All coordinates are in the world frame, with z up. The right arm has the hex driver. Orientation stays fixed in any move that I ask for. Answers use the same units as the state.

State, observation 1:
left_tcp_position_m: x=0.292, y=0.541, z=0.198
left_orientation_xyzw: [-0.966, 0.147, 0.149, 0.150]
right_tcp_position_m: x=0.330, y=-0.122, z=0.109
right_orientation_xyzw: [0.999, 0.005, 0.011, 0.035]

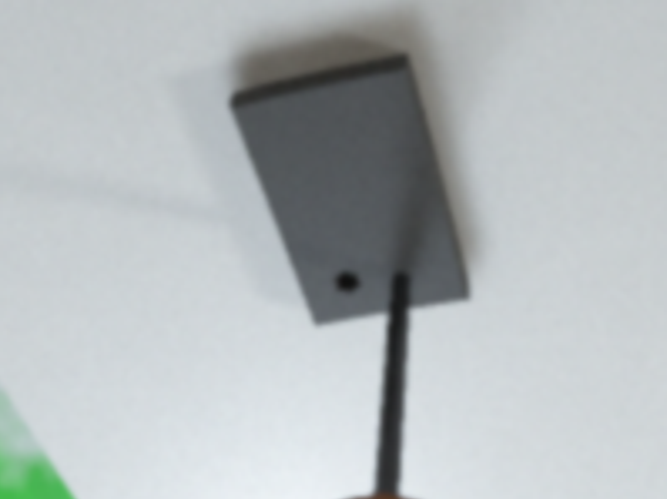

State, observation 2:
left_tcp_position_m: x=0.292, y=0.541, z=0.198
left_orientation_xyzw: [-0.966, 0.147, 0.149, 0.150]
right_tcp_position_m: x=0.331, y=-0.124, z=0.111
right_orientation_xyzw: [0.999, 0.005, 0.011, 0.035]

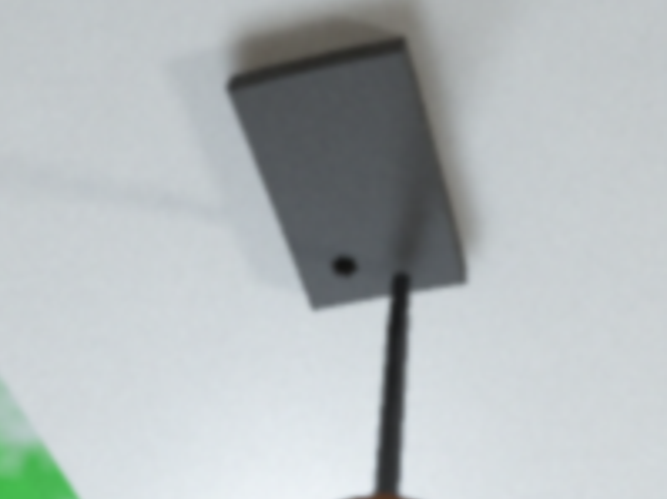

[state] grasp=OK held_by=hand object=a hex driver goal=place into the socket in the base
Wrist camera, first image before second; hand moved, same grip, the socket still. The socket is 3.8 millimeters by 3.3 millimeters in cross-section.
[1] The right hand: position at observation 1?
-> x=0.330, y=-0.122, z=0.109

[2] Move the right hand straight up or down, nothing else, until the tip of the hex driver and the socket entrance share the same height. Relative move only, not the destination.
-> x=0.000, y=0.000, z=-0.001
